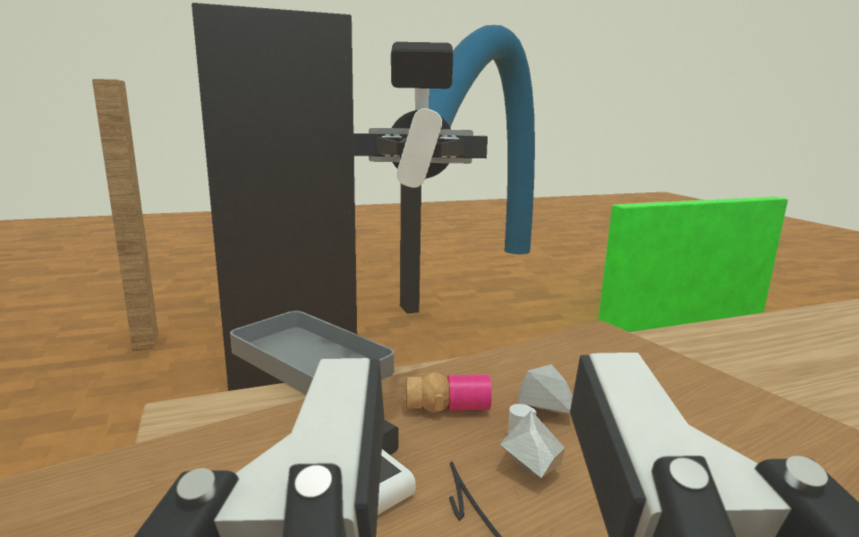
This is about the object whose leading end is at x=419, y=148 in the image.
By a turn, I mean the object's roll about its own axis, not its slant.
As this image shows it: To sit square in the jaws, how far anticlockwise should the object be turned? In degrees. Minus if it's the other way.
17
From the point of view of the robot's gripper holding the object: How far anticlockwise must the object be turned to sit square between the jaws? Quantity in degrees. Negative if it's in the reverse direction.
-17
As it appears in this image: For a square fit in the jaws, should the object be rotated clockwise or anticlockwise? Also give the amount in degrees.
17° anticlockwise
